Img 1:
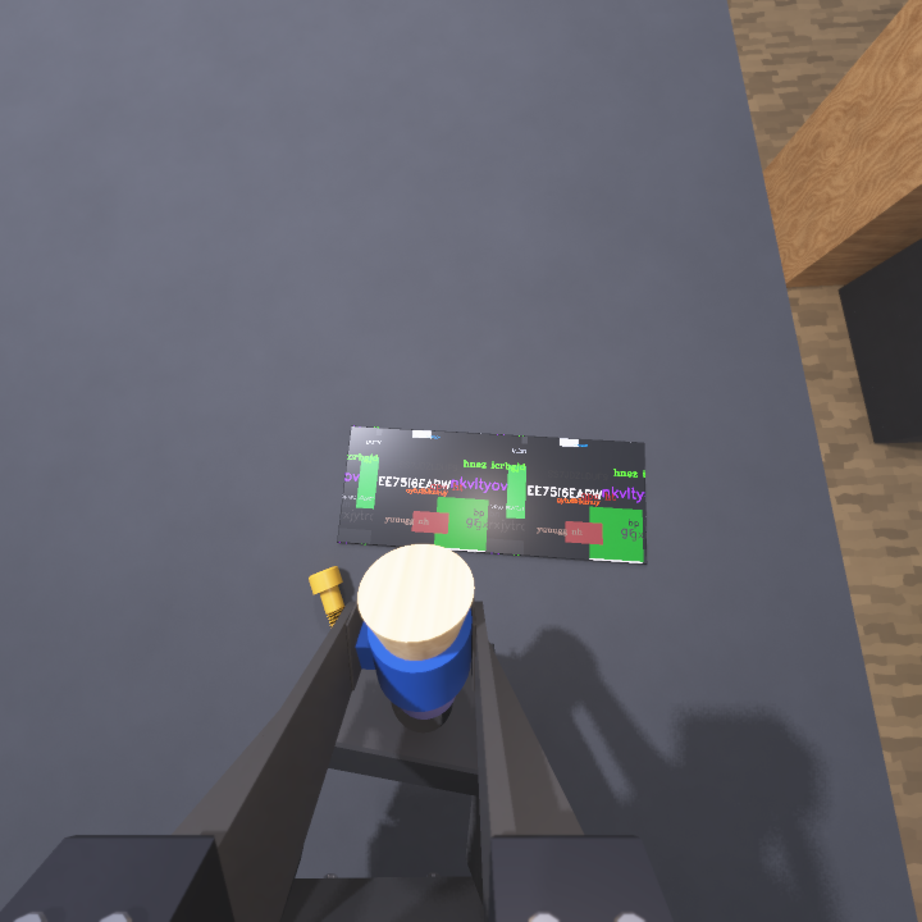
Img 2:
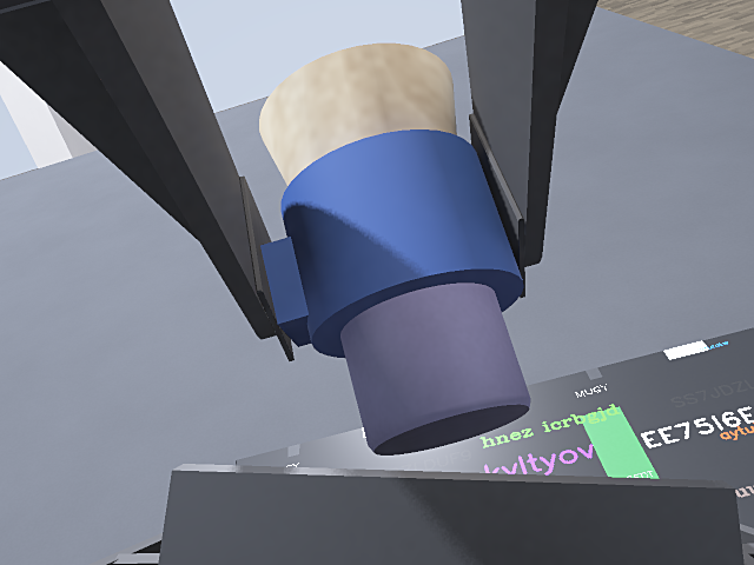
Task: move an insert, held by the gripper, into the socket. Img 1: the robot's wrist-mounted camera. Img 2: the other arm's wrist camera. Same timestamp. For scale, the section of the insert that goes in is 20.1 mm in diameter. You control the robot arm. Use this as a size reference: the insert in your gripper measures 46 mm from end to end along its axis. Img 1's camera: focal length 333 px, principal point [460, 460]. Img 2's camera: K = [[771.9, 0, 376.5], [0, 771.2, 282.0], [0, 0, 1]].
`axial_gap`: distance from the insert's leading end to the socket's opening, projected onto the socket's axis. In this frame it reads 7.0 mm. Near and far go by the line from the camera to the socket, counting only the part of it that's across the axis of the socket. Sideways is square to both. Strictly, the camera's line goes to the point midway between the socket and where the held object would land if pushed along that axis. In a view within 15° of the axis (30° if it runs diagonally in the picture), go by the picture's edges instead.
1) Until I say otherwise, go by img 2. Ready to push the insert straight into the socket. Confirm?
No. Tilt the insert's back end 17° to the right, pivoting on its leading end. Then guide it straight in.
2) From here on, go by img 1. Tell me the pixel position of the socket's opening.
[422, 693]
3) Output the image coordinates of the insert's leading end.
[426, 683]
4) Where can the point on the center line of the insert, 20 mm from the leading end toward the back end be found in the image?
[423, 647]
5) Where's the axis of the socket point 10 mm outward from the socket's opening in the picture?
[430, 677]
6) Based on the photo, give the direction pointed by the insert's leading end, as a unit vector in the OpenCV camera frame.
[0.00, 0.86, 0.52]
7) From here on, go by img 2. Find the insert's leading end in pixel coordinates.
[451, 431]
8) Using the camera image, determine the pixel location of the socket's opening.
[453, 492]
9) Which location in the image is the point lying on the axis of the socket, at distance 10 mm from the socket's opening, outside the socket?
[454, 406]
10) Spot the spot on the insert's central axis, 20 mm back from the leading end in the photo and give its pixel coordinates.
[407, 279]
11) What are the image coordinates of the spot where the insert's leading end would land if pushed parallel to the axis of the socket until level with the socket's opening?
[450, 491]
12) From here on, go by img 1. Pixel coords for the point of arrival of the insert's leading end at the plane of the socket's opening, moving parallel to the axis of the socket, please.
[421, 694]
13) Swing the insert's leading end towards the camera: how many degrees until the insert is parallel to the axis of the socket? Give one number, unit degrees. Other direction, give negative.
+8
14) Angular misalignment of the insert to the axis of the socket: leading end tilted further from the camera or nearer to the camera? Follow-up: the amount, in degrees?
8° further
